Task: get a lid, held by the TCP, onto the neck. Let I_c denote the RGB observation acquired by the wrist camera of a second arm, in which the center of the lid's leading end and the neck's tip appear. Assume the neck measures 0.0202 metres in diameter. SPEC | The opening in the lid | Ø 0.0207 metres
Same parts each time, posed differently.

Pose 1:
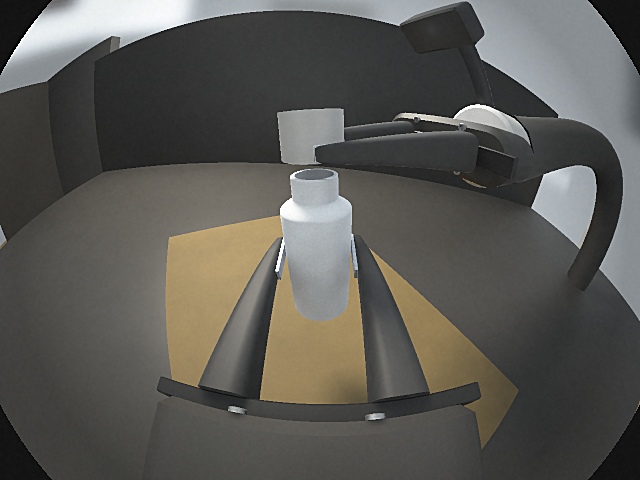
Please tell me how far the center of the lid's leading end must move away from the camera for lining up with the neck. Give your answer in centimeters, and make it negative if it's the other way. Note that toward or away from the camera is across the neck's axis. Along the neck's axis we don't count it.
0.01

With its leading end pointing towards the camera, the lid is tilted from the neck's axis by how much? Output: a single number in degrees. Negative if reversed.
0.0

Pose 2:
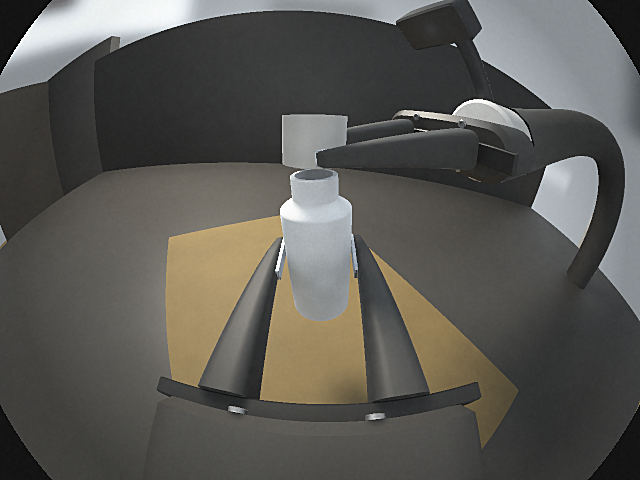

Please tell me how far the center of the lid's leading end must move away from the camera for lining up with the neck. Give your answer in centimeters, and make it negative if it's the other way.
0.01

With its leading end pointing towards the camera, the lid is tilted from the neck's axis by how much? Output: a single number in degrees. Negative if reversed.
1.4

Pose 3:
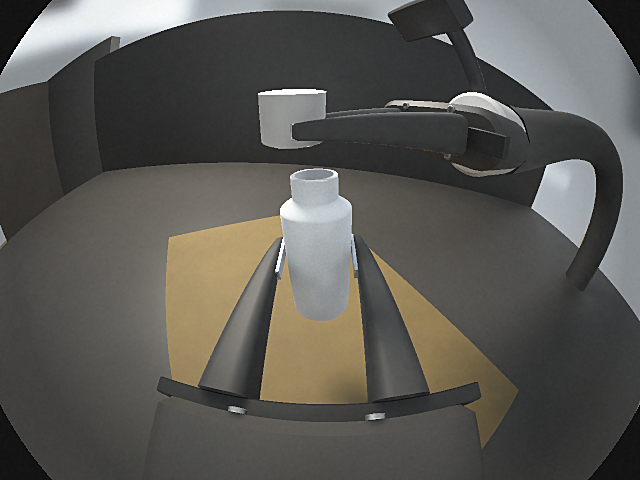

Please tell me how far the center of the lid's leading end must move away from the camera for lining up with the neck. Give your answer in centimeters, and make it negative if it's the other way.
-0.21

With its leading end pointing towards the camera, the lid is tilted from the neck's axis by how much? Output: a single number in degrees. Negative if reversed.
-10.6

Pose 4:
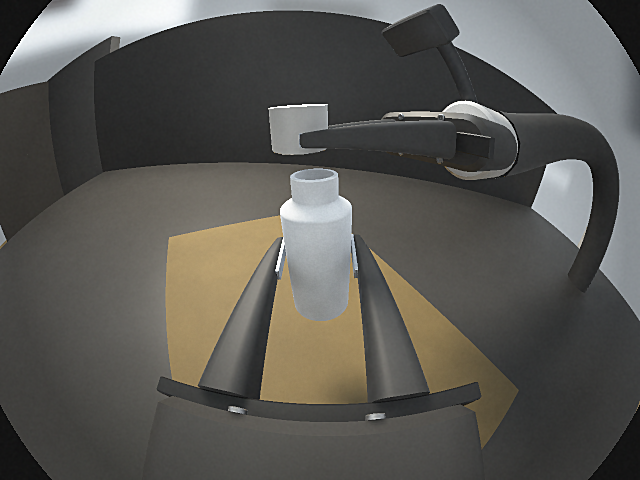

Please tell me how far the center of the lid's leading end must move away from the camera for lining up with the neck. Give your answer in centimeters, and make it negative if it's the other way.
-1.29

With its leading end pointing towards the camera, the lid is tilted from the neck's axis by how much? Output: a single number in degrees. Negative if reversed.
-4.2

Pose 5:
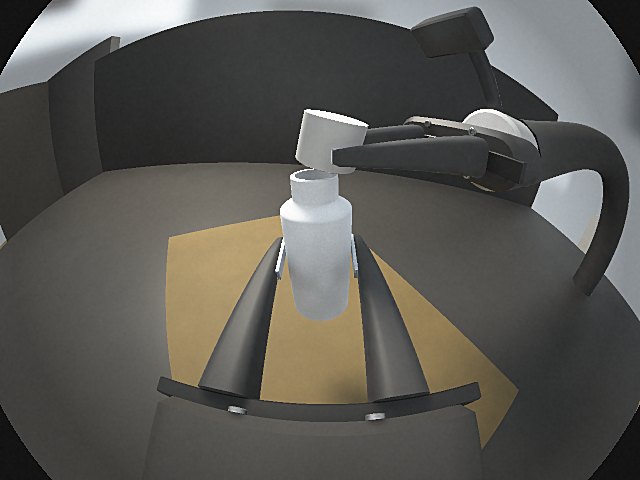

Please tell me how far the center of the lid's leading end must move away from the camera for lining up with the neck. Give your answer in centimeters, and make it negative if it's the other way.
-0.21

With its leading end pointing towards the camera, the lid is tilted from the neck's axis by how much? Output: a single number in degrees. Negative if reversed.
-6.4

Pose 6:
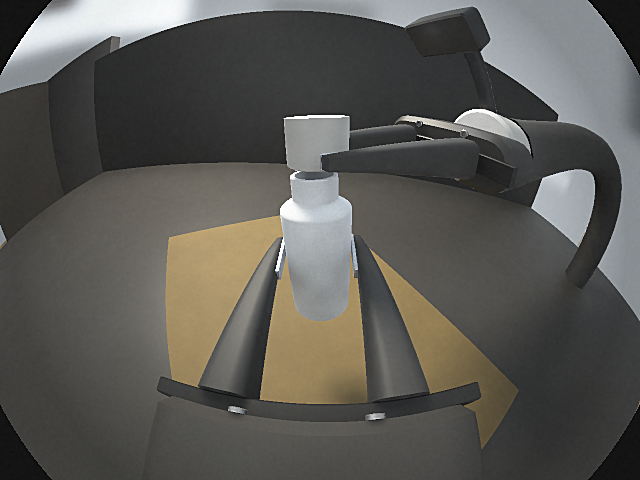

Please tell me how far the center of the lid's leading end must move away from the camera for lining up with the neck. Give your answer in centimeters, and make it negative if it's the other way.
-0.09

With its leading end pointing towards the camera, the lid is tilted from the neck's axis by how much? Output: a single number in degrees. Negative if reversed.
-1.8

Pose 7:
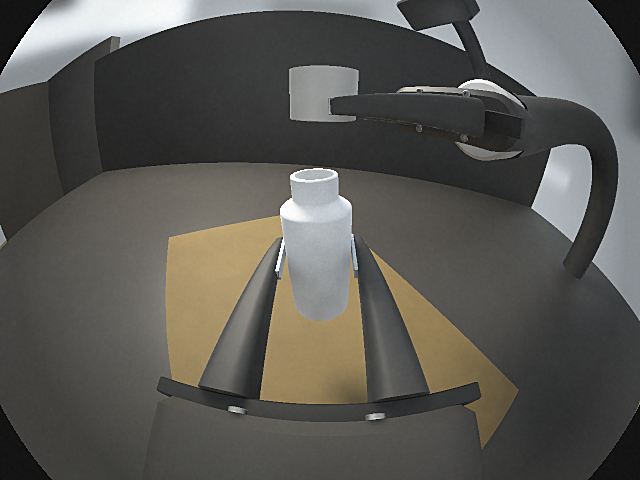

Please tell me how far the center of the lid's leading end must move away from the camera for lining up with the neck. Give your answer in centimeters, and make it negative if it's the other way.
0.01

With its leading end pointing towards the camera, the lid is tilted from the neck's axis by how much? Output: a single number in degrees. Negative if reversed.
-5.0

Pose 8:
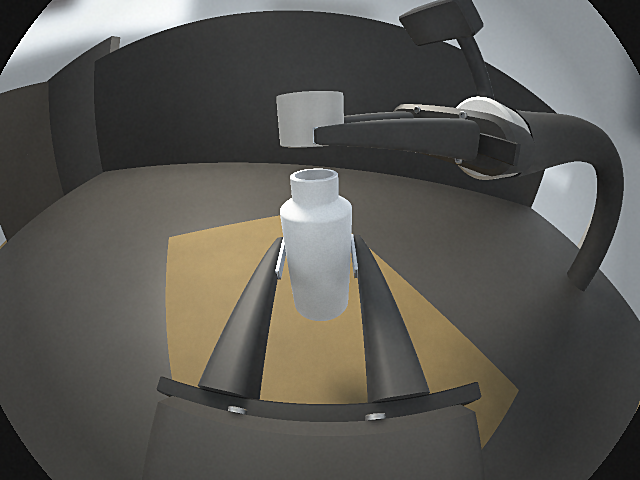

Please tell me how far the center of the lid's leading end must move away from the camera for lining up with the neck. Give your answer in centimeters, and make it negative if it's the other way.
0.00

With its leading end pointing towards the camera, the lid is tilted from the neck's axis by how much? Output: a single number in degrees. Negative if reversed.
0.0
